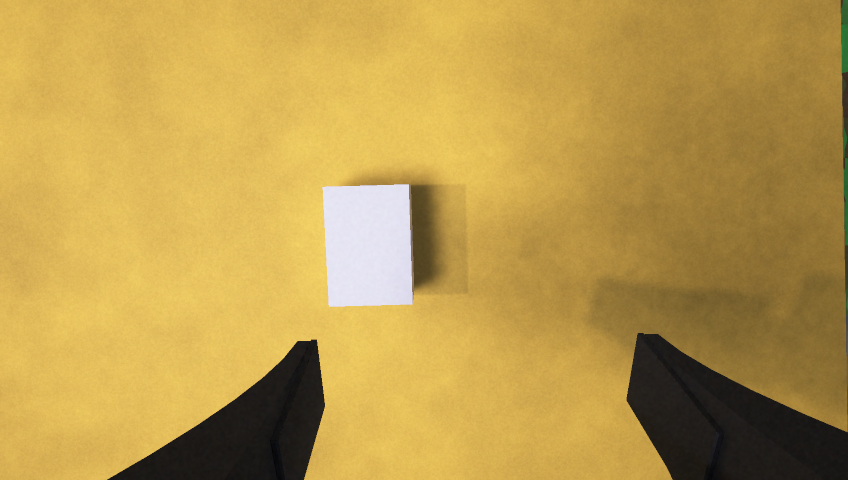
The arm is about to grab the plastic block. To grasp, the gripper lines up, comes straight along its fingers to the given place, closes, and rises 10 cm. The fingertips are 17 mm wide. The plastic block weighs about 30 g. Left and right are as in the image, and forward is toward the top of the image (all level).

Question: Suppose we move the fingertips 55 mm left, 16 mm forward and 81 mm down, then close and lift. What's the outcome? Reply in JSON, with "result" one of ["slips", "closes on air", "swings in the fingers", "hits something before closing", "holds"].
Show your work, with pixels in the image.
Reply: Open fingertips: (227, 252) and (399, 248)
Their height above the table: 13 mm
Way in: a finger hits the plastic block at (400, 284).
Answer: {"result": "hits something before closing"}
